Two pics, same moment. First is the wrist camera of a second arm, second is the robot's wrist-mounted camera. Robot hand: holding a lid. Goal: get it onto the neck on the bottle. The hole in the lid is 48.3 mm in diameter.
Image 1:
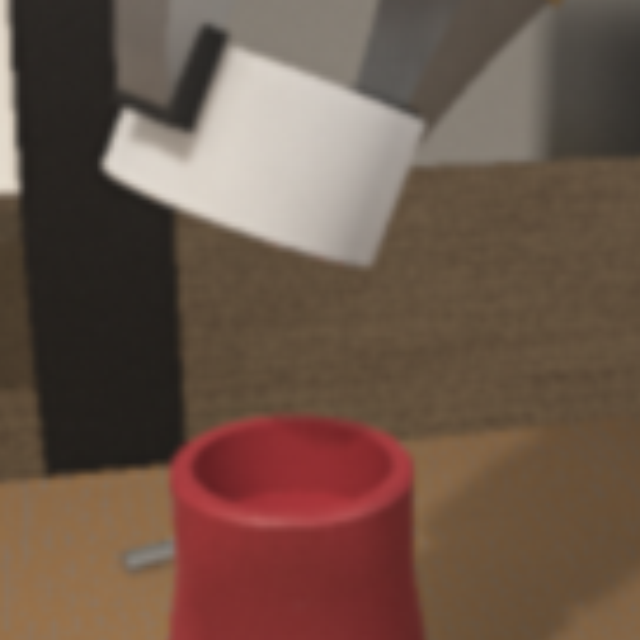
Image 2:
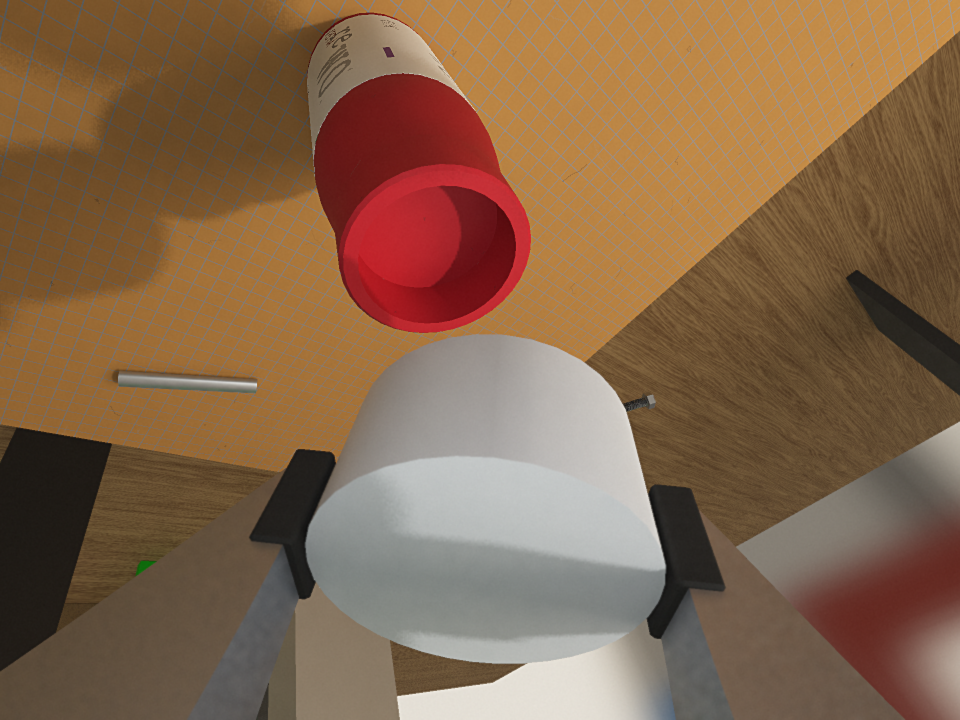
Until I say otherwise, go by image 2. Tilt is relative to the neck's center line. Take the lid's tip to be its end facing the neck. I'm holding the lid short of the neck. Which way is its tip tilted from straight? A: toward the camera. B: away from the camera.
B

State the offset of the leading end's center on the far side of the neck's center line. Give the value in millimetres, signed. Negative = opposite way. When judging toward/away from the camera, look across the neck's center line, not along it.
11

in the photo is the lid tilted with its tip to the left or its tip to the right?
right

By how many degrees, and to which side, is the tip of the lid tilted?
16.7° to the right
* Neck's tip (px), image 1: (291, 462)
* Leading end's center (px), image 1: (238, 213)
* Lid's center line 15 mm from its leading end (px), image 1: (267, 135)
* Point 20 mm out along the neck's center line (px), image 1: (289, 363)
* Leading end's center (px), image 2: (492, 447)
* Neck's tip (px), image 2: (440, 262)
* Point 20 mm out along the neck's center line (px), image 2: (459, 315)
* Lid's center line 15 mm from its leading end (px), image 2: (486, 512)
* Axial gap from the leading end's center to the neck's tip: 46 mm
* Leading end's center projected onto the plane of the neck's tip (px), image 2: (441, 299)
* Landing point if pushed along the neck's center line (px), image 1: (246, 447)
